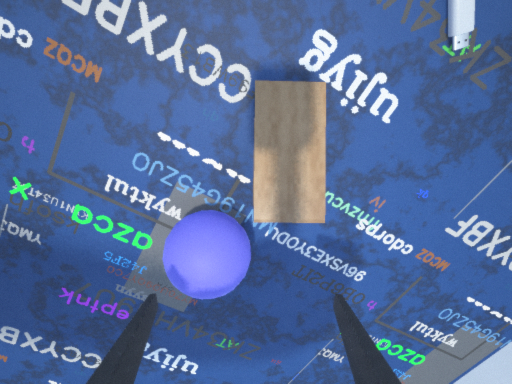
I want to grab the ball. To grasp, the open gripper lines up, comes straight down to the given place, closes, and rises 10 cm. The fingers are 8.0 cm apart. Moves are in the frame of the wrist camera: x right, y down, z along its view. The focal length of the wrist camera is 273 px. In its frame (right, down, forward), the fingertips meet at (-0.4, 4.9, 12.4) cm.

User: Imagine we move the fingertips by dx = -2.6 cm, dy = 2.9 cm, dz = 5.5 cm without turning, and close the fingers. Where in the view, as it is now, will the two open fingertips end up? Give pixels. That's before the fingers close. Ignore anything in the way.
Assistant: (148, 311) and (270, 311)

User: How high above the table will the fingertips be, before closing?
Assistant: 3.2 cm

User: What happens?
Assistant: The fingers miss it, and close on air.
